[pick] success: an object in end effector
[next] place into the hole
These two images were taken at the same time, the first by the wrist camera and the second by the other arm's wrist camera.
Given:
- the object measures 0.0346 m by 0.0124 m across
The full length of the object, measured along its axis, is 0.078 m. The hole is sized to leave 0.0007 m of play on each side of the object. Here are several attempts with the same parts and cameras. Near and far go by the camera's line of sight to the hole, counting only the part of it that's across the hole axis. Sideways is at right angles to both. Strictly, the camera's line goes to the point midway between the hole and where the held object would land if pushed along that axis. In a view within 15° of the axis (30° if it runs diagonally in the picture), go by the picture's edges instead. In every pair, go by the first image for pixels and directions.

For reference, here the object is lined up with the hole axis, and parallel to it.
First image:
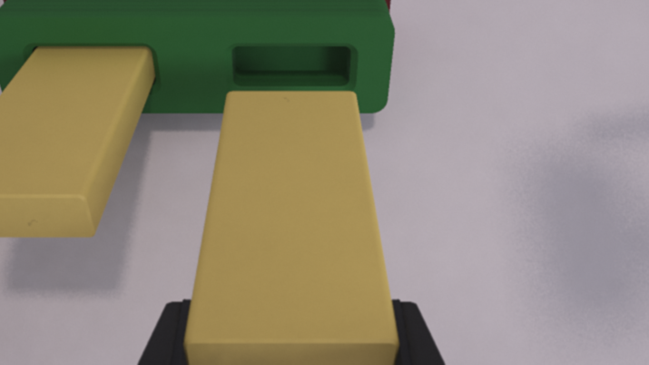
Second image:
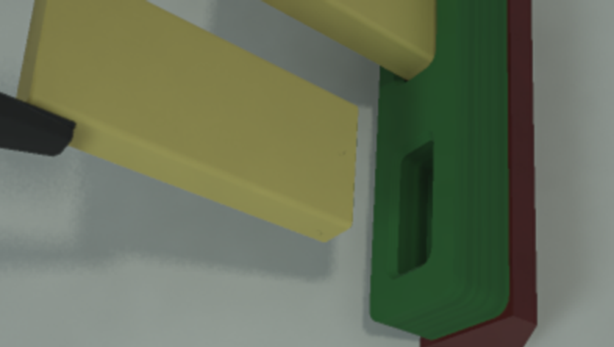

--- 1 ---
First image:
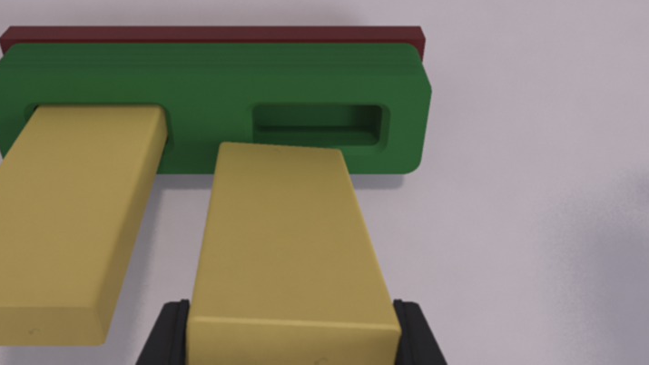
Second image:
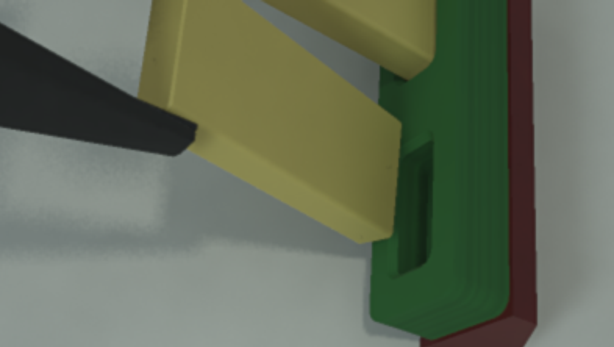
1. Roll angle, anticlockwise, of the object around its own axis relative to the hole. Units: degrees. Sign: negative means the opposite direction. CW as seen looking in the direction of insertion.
-5

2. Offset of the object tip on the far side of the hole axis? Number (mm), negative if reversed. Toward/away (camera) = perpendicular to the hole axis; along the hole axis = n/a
11

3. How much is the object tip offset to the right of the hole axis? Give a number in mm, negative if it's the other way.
-11

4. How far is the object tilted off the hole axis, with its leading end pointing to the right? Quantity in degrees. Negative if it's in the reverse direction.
-3
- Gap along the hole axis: 2 mm

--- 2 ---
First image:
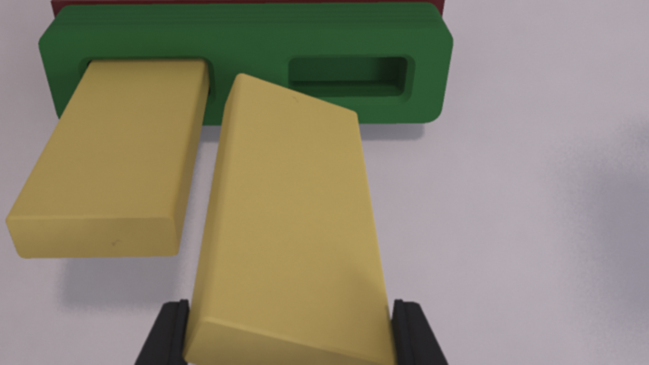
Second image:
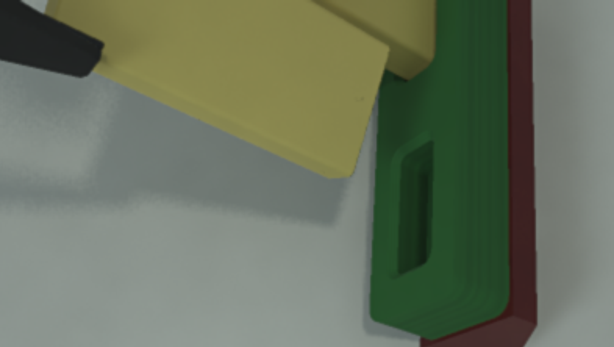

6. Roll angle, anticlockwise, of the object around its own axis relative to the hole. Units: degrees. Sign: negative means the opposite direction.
-21

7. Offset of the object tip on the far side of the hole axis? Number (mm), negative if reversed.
-5

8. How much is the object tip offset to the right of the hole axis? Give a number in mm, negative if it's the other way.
-17

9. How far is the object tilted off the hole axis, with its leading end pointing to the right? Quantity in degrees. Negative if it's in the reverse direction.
1
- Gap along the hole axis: 20 mm

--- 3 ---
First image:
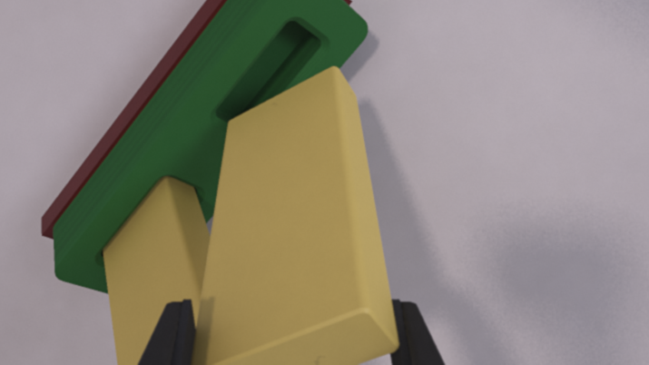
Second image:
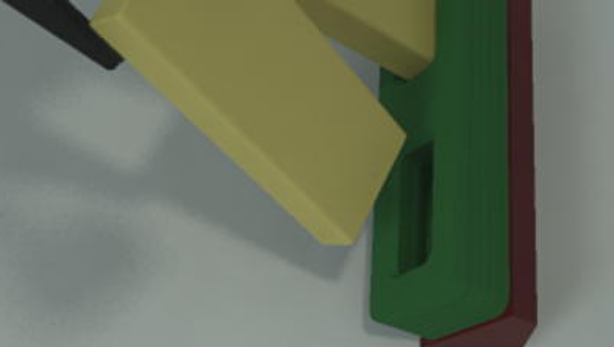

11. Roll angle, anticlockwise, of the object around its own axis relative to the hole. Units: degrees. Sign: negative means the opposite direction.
-16

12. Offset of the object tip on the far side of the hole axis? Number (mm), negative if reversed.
2

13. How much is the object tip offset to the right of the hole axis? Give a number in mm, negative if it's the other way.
1

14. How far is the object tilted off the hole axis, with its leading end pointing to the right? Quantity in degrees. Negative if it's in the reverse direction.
17
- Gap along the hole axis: 14 mm
